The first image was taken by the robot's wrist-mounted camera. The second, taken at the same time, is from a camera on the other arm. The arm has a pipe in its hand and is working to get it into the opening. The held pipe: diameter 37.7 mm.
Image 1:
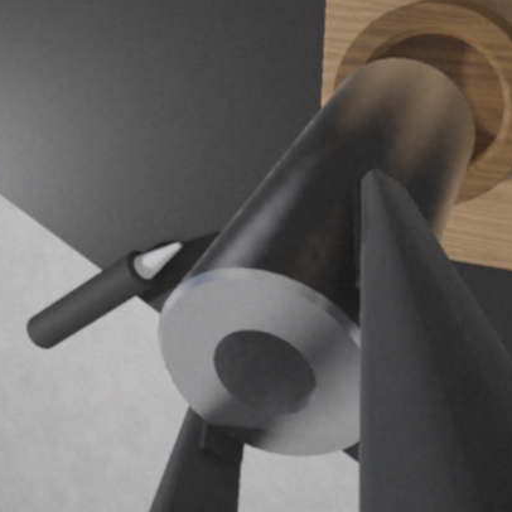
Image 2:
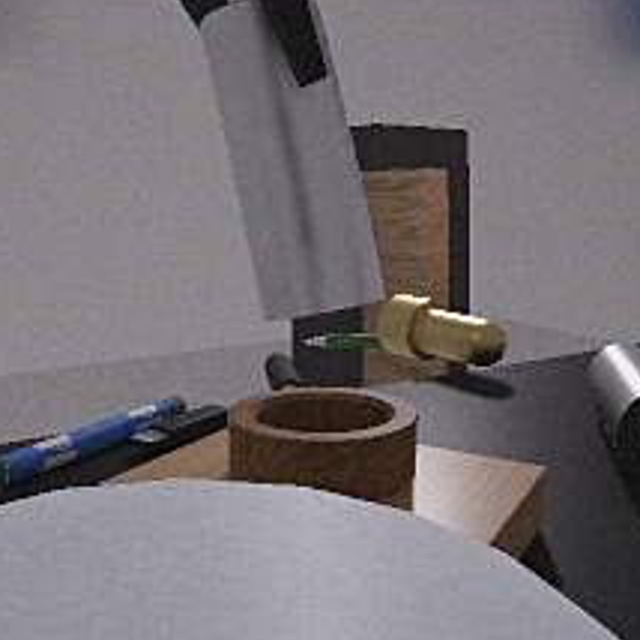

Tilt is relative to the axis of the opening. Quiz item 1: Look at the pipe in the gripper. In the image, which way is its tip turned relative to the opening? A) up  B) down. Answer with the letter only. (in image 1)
A

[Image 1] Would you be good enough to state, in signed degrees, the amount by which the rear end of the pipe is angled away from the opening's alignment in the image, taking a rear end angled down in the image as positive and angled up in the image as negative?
+12°

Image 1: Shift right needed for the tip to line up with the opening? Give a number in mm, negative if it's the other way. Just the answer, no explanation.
1.7

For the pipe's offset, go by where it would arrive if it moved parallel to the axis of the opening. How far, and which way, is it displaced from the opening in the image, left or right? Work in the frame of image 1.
1.7 mm left
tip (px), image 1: (399, 130)
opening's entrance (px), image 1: (429, 109)
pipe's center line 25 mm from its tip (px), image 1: (374, 175)
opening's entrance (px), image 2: (322, 410)
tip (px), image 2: (324, 308)
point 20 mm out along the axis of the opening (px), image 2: (322, 346)
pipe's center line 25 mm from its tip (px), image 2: (307, 227)
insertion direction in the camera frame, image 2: [0.05, 0.96, 0.26]
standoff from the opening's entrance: 31.2 mm
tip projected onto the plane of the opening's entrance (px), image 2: (325, 409)
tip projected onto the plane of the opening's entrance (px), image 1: (423, 108)

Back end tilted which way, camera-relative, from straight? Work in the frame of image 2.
Away from the camera.
